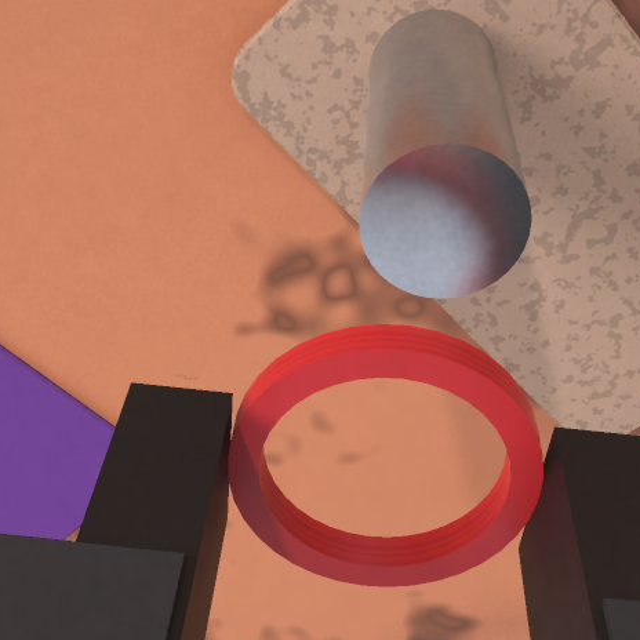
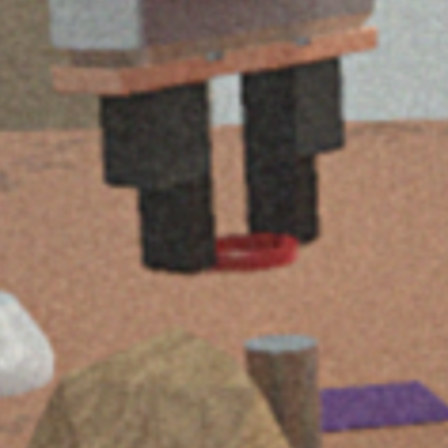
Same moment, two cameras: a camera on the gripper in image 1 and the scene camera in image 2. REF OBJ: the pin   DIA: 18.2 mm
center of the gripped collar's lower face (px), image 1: (383, 450)
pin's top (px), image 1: (444, 225)
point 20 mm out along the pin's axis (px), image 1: (452, 327)
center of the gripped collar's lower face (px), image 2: (235, 261)
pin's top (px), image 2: (280, 342)
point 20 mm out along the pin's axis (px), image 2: (276, 263)
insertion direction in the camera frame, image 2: [0.05, 0.99, 0.14]
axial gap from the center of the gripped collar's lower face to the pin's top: 18.2 mm
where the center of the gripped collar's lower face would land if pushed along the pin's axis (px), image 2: (239, 332)
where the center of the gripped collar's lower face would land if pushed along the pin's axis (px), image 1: (385, 350)
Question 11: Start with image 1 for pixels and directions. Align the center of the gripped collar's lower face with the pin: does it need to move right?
yes
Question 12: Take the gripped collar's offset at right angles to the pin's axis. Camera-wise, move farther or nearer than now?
Nearer
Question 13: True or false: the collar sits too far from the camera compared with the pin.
True
